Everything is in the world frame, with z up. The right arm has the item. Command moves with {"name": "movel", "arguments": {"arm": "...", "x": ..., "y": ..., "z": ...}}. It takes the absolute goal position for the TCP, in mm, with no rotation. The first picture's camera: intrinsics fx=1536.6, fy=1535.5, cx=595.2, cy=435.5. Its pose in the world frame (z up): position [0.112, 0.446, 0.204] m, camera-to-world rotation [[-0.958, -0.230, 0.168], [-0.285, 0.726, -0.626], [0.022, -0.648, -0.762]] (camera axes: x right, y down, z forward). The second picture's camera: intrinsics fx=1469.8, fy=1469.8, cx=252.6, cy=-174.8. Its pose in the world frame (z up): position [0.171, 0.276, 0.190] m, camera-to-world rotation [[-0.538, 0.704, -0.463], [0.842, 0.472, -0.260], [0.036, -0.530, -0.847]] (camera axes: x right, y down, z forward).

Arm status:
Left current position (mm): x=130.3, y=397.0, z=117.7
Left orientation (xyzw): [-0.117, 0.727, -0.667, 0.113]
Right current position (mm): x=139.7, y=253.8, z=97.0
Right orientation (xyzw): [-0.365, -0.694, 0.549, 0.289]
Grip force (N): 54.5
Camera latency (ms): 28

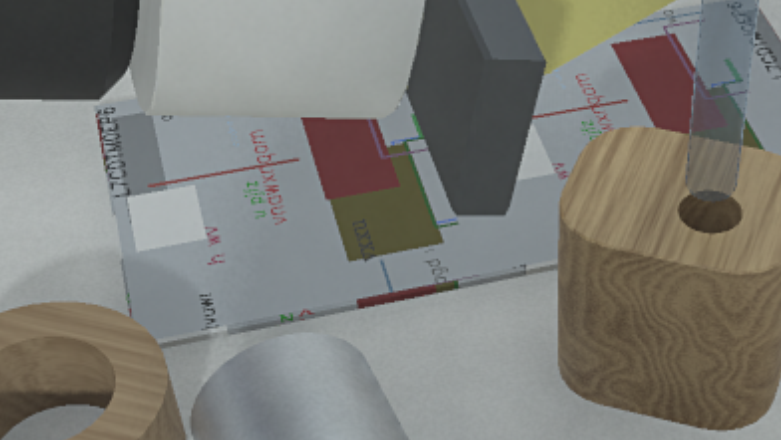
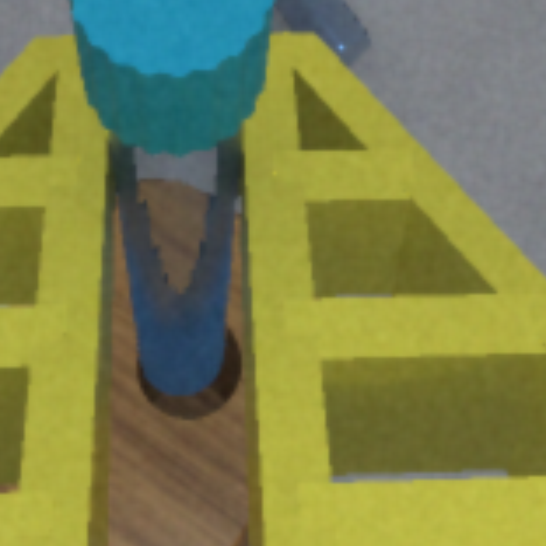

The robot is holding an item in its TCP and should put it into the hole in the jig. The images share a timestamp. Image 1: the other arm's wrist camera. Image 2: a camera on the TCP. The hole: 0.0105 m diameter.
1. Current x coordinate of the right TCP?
139.7 mm

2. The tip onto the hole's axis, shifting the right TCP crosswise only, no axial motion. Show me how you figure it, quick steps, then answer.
Now at x=139.7, y=253.8, z=97.0
Move by x=-0.4, y=0.6, z=0.0
x: 139.7 - 0.4 = 139.3
y: 253.8 + 0.6 = 254.4
z: 97.0 + 0.0 = 97.0
Answer: {"name": "movel", "arguments": {"arm": "right", "x": 139.3, "y": 254.4, "z": 97.0}}

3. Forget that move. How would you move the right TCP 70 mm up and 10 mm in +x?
{"name": "movel", "arguments": {"arm": "right", "x": 149.7, "y": 253.8, "z": 167.0}}
